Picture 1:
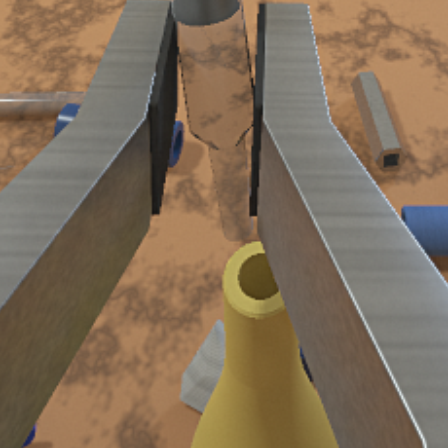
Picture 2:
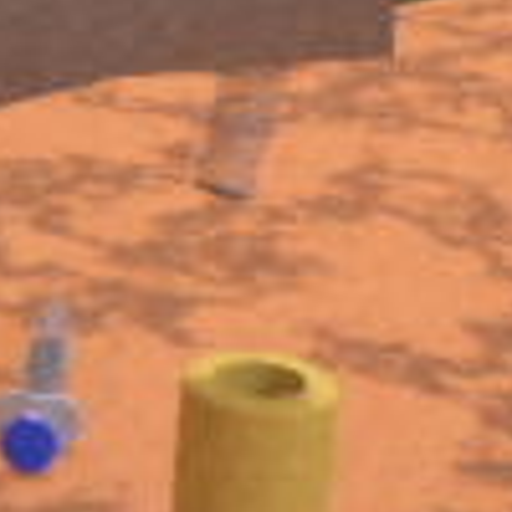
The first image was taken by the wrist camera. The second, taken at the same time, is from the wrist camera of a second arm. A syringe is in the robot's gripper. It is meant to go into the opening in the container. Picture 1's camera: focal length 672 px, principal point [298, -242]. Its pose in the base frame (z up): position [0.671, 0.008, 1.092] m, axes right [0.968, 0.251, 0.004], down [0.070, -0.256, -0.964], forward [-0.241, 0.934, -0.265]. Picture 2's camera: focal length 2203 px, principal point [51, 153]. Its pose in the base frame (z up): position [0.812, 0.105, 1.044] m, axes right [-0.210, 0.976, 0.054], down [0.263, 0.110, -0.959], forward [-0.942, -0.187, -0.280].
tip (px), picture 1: [238, 229]
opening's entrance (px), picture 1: [261, 275]
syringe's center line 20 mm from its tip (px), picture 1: [221, 109]
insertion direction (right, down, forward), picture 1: [0.00, 0.96, 0.27]
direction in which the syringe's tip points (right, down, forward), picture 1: [0.12, 0.99, 0.07]
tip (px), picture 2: [221, 192]
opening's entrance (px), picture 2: [260, 379]
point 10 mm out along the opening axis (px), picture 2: [270, 263]
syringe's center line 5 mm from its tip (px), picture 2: [236, 133]
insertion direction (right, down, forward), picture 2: [-0.05, 0.96, 0.28]
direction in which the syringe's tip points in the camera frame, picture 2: [-0.24, 0.96, 0.14]
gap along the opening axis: 14.8 mm
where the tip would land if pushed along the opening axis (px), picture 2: [207, 363]
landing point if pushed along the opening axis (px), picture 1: [240, 299]

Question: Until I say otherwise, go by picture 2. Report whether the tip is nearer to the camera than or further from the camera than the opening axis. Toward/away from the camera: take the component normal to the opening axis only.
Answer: further

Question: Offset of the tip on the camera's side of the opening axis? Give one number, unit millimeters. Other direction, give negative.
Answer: -2.6

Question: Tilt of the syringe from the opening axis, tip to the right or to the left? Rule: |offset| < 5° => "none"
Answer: left

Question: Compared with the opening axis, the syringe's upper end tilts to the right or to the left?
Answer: right

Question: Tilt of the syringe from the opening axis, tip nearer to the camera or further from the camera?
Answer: nearer

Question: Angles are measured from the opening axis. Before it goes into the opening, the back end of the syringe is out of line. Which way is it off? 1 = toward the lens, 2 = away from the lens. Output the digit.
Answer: 2

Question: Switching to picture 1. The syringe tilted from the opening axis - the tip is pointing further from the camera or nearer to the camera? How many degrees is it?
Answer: nearer, 12°

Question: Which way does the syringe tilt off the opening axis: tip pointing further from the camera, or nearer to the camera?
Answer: nearer

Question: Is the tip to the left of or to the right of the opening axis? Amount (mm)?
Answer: left, 3.6 mm

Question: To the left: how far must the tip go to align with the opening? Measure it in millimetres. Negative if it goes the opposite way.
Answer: -3.6
